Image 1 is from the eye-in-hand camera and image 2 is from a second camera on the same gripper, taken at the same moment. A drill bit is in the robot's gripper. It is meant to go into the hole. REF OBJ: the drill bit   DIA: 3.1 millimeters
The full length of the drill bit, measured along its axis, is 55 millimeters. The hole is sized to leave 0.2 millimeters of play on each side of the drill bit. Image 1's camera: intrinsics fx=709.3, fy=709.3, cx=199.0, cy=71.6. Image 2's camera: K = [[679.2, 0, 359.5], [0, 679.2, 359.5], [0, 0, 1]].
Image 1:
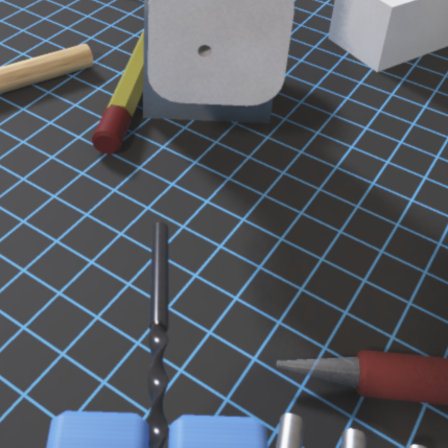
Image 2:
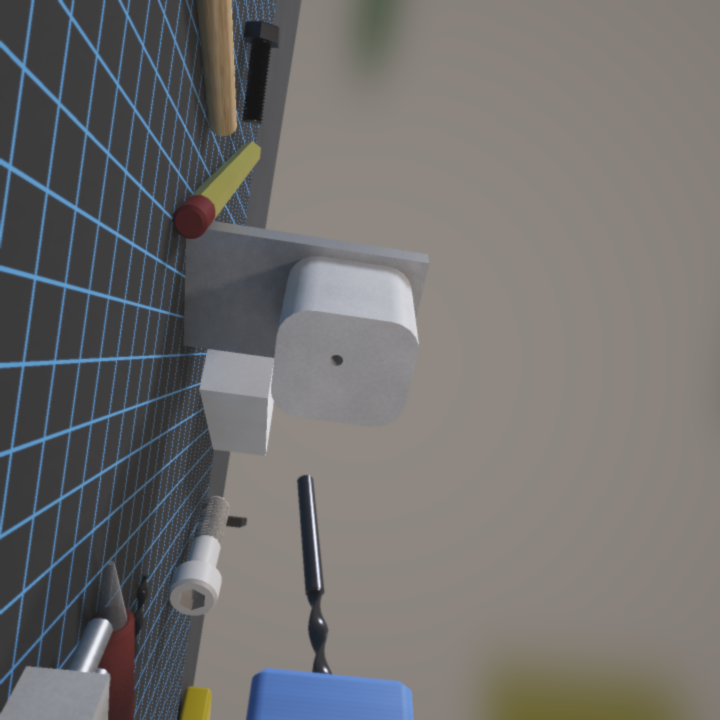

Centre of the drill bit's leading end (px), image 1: (160, 227)
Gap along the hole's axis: 53.8 mm
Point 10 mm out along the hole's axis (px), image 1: (204, 73)
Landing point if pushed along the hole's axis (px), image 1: (170, 68)
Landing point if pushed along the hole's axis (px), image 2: (319, 330)
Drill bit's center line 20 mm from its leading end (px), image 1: (159, 306)
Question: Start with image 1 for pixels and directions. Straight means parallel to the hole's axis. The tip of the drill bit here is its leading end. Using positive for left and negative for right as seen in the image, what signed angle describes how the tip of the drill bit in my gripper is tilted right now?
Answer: 2.2°
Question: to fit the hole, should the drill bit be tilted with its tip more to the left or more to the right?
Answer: right
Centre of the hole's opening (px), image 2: (336, 360)
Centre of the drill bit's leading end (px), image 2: (305, 479)
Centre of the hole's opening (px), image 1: (204, 51)
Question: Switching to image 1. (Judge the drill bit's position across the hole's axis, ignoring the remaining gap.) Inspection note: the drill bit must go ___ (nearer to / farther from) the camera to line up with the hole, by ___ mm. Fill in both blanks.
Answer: Nearer to, 5.4 mm
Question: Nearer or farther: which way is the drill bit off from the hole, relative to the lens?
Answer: Farther
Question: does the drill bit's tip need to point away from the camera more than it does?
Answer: no
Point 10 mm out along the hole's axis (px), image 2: (335, 382)
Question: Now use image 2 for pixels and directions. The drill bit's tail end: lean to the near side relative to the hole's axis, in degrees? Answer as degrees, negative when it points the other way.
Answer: -2.6
